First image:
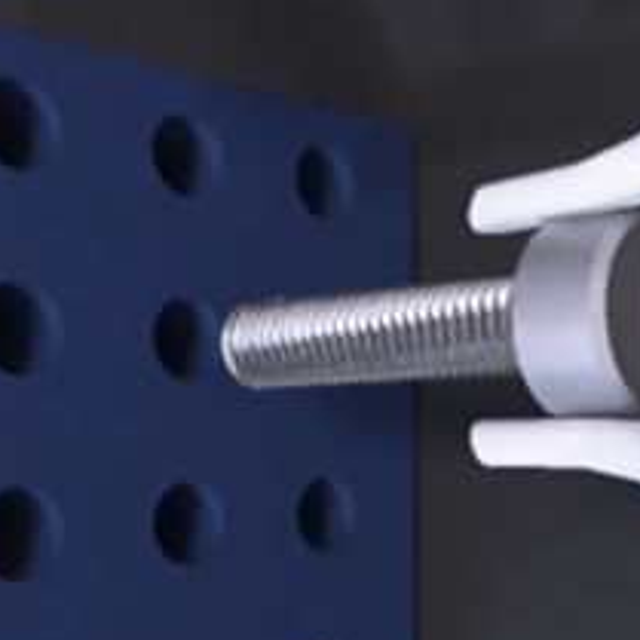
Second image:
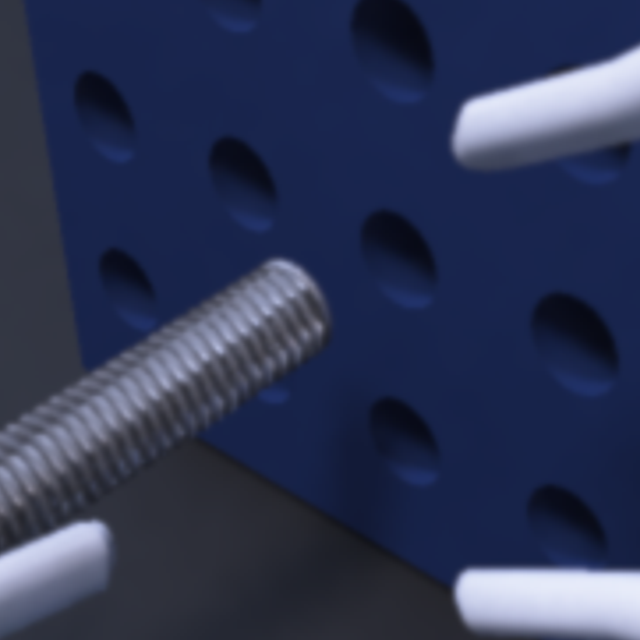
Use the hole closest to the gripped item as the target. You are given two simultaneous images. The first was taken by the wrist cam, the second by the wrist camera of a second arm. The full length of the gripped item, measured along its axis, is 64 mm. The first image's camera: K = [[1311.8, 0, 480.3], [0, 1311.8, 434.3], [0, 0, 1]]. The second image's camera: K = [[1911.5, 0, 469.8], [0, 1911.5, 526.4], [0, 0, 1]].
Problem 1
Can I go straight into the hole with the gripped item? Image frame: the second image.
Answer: No. Tilt the gripped item's rear end 3 deg up in the image and 2 deg towards the camera, pivoting on its leading end. Shift the gripped item 1.2 mm down in the image and 1.2 mm towards the camera. Then slide it straight in.
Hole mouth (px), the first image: (188, 339)
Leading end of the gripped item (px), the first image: (252, 345)
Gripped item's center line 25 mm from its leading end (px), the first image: (387, 334)
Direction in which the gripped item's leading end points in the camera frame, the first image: [-0.79, 0.01, 0.61]
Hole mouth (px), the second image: (398, 259)
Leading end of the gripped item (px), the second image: (298, 304)
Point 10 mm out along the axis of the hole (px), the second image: (338, 293)
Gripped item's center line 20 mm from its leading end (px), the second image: (166, 389)
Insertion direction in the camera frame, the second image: [0.67, -0.48, 0.57]
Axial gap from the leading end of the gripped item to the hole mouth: 14.7 mm
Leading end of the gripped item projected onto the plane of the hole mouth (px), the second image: (388, 253)
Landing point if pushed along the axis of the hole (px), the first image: (188, 350)
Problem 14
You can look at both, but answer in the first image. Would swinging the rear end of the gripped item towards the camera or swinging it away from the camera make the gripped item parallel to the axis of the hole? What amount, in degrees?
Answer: 3 deg towards
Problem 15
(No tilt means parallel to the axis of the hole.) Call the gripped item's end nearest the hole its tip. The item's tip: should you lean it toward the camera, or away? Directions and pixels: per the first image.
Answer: away
